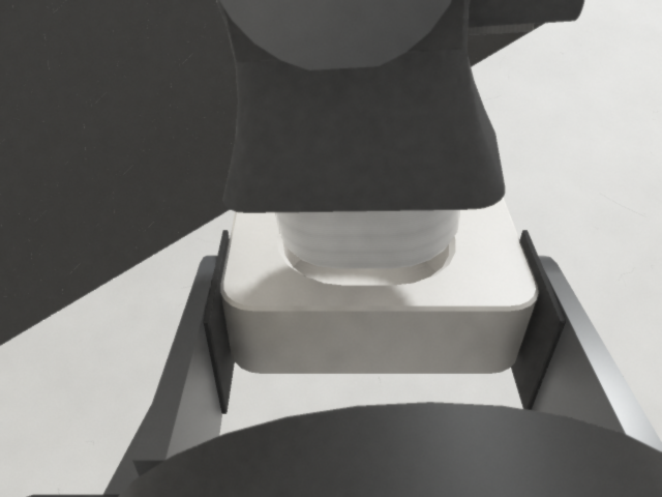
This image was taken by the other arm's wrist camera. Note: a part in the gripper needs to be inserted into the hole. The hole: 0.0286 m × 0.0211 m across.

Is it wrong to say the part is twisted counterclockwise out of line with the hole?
Yes
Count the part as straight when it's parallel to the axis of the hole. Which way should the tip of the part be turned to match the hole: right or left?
Left
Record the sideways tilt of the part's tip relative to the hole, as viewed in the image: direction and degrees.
Right, 7°
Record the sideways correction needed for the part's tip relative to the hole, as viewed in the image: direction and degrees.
Left, 7°
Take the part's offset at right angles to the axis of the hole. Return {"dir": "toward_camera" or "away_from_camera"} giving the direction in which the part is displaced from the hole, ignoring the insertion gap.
{"dir": "toward_camera"}
